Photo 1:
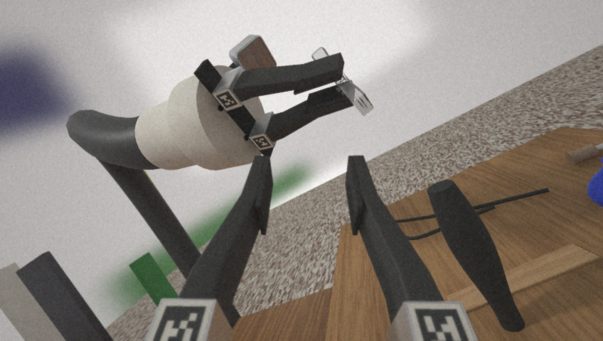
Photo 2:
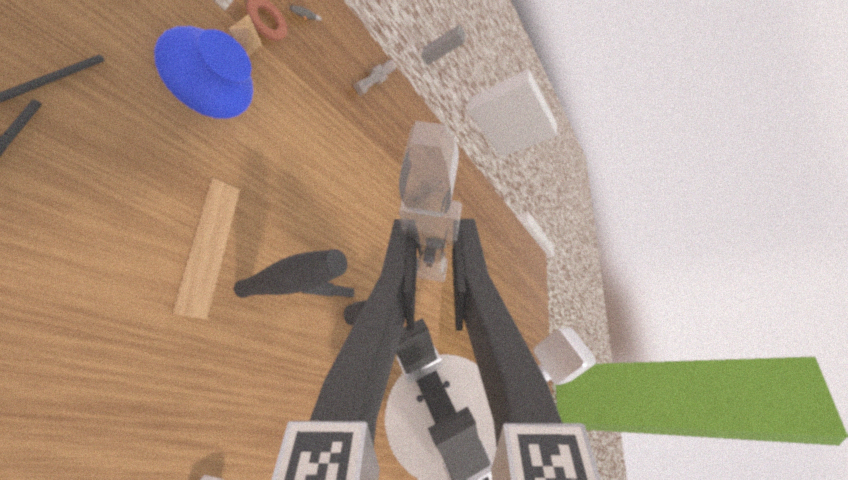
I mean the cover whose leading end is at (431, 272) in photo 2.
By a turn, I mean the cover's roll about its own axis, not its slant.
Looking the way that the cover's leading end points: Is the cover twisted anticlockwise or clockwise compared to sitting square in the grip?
Clockwise
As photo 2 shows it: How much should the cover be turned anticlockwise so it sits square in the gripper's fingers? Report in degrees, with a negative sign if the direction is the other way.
10
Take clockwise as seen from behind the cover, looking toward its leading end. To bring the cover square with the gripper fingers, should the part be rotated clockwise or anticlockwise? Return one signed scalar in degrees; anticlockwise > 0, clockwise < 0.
10
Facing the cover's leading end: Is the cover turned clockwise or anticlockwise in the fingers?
Anticlockwise
